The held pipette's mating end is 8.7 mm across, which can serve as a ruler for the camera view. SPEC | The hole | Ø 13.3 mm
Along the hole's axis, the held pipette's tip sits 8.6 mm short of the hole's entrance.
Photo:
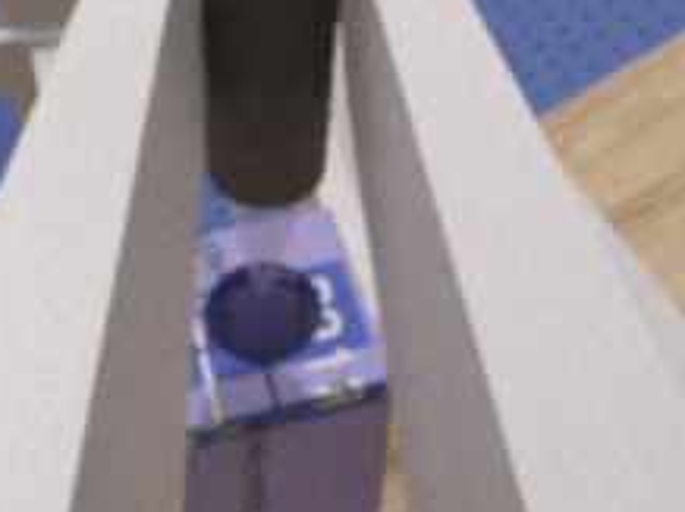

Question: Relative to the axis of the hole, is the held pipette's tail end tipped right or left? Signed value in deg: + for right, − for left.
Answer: 2.2
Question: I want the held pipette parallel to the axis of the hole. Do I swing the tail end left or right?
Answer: left
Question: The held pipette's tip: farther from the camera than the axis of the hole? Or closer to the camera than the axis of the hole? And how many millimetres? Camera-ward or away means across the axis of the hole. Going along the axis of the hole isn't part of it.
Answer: closer, 2.8 mm
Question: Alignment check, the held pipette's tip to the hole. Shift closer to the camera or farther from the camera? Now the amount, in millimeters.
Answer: farther, 2.8 mm
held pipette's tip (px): (262, 284)
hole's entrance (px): (263, 310)
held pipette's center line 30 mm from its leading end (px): (268, 70)
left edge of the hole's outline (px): (203, 313)
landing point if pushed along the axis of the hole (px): (264, 332)
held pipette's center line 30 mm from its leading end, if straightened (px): (255, 71)
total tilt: 2.2°
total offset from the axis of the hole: 2.8 mm
